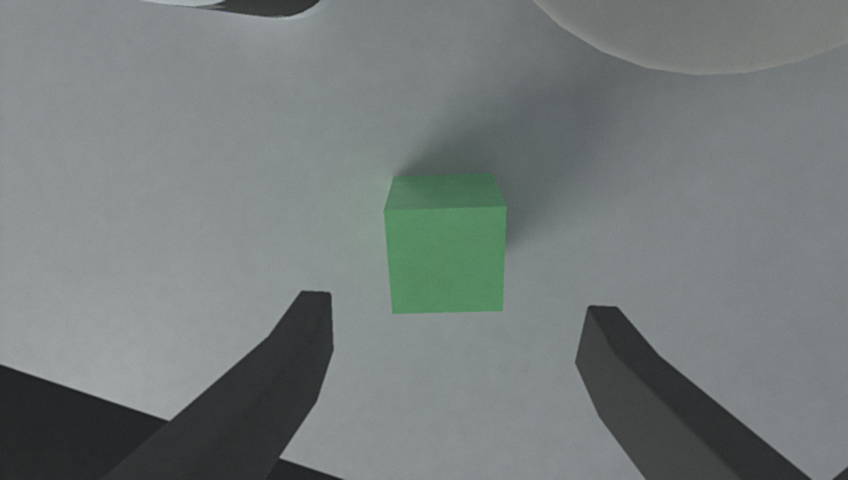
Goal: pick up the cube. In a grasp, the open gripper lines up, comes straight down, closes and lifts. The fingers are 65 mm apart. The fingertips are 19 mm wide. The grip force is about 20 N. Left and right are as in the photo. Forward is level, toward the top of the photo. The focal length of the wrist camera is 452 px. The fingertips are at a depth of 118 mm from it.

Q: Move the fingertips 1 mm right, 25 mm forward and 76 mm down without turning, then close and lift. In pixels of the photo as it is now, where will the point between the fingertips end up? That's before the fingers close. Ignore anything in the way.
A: (453, 162)

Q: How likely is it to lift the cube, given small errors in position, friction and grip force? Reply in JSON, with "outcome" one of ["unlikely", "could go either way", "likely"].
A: {"outcome": "unlikely"}
